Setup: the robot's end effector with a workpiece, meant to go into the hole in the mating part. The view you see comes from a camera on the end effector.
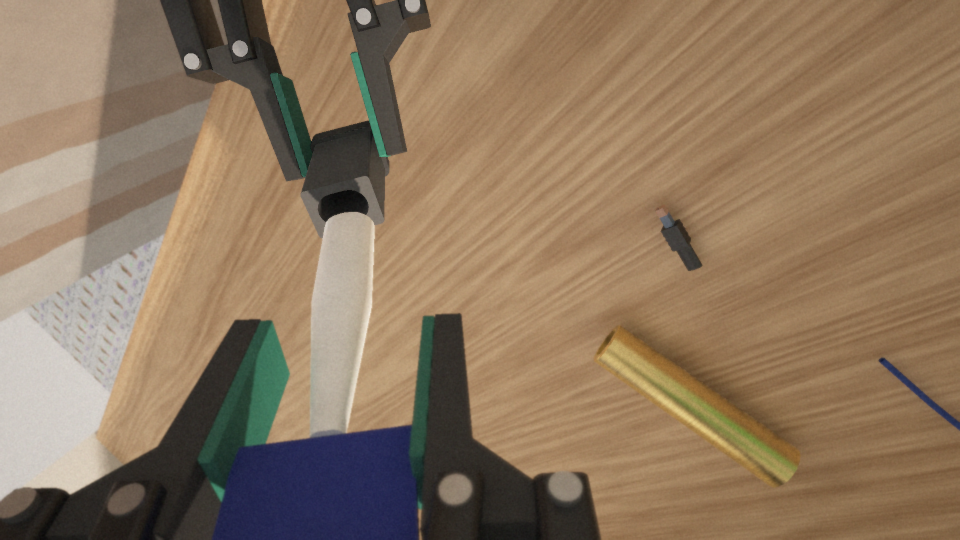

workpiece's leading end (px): (350, 220)
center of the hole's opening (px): (343, 208)
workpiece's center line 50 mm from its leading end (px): (337, 347)
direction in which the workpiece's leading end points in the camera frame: [-0.13, -0.59, 0.79]
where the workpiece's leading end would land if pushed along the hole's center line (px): (352, 208)
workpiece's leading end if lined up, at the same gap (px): (341, 220)

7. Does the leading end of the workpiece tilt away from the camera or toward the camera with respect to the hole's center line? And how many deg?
toward, 2°

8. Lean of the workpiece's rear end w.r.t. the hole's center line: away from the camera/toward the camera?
away

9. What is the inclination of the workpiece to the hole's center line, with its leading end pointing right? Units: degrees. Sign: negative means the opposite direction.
-1

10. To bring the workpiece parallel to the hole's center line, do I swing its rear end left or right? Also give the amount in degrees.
left, 1°

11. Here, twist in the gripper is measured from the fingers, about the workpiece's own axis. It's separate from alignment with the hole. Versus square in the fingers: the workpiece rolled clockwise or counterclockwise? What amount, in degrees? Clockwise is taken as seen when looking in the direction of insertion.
counterclockwise, 1°

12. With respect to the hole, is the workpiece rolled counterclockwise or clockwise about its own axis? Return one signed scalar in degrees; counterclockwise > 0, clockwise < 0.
-10
